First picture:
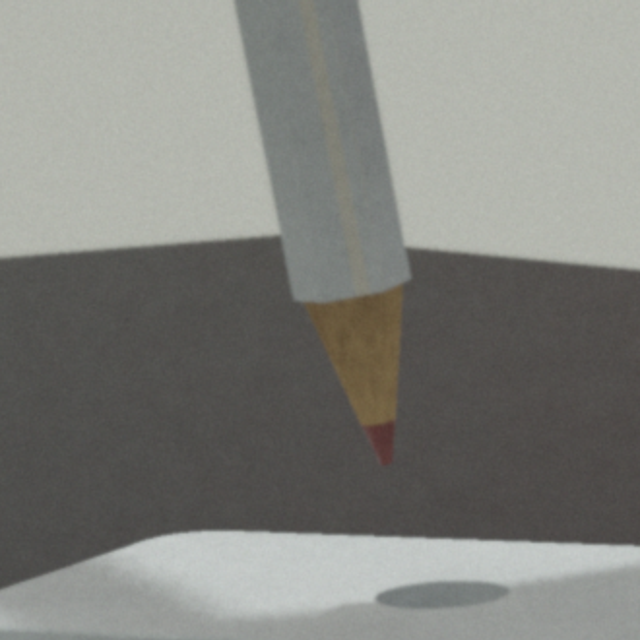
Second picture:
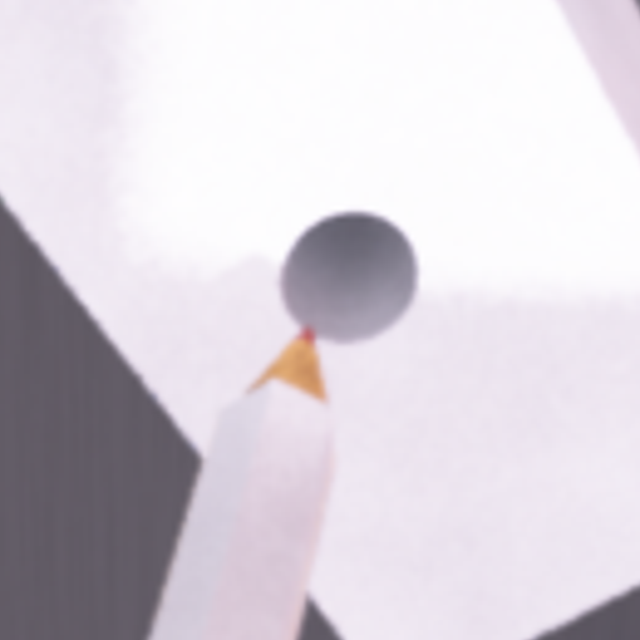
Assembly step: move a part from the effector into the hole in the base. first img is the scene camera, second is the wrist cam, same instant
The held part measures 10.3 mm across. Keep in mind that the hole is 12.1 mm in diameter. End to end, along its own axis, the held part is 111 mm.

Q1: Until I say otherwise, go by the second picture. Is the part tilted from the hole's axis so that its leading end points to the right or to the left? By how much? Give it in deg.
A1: 8° right
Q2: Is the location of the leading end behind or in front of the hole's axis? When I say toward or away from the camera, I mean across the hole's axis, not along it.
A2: In front
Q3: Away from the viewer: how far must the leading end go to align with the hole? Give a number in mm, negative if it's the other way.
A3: 2.3
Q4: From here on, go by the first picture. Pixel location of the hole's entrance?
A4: [442, 594]
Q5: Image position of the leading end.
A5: [386, 463]
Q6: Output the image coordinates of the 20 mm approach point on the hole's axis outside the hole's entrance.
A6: [429, 371]
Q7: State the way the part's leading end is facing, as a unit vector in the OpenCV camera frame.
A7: [0.17, 0.95, 0.24]
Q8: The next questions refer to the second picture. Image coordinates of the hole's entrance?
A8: [349, 278]
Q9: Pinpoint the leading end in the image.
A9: [307, 332]
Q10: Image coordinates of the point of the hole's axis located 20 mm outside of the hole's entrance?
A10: [351, 409]
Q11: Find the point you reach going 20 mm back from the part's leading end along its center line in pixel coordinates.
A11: [269, 471]
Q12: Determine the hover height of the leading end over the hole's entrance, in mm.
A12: 12.0
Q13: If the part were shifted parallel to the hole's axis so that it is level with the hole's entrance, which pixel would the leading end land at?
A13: [307, 256]
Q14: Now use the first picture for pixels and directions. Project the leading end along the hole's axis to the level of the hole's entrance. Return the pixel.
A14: [394, 596]
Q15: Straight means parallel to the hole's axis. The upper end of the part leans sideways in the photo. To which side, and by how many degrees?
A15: Left, 7°
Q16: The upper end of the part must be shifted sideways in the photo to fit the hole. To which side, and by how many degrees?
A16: Right, 7°
